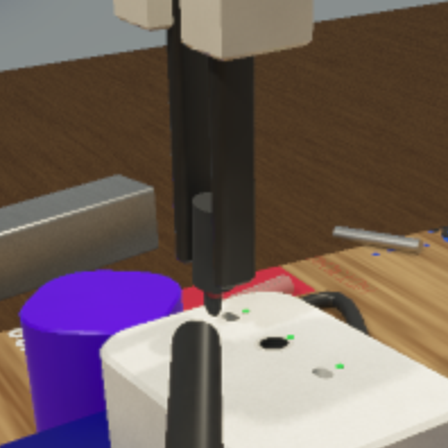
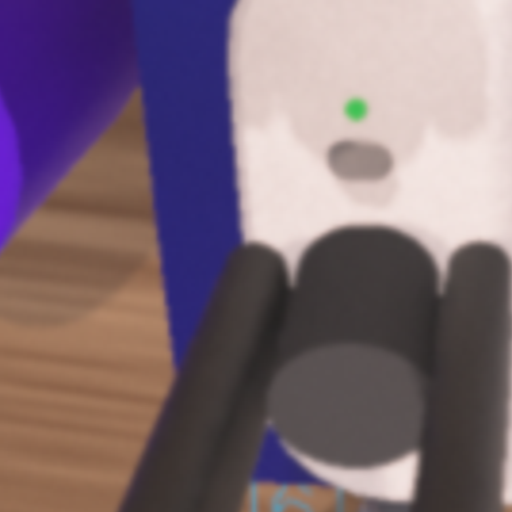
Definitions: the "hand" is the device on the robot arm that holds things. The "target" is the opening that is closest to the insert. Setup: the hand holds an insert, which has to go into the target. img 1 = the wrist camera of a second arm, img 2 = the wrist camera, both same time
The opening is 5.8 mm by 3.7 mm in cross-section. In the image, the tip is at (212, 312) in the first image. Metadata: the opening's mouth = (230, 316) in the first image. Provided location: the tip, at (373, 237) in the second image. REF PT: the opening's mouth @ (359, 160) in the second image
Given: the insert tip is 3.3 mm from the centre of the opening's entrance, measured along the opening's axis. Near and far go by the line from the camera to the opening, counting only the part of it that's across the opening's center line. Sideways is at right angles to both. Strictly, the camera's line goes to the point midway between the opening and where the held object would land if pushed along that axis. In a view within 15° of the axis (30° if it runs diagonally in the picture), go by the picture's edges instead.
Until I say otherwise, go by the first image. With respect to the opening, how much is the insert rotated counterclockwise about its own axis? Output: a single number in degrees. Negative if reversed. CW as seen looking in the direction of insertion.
-6
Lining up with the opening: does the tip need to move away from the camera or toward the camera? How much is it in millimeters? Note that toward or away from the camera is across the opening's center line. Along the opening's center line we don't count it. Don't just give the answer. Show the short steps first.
The first image: tip at (212, 312), opening at (230, 316)
The second image: tip at (373, 237), opening at (359, 160)
Let g be the gap along the axis, d the offset away from the first image's camera, and s the offset to the right in the first image
s ≈ -4.1 mm
In the first image it looks 1.3 mm out along the axis: 0.91 g + 0.41 d = 1.3
In the second image it looks 3.8 mm across the axis (right is positive): -1.0 d + 0.07 s = 3.8
Solving: g = 3.3 mm, d = -4.1 mm
Answer: away, 4.1 mm
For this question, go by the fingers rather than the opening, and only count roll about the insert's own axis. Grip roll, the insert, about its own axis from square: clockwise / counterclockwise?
clockwise
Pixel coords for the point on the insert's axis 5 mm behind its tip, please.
(213, 294)
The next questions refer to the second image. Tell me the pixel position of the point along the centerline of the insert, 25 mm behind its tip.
(355, 382)
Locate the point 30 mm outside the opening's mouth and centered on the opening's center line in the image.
(281, 324)
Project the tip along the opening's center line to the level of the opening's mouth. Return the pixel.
(379, 222)
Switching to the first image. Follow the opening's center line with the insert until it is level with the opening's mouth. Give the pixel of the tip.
(213, 324)
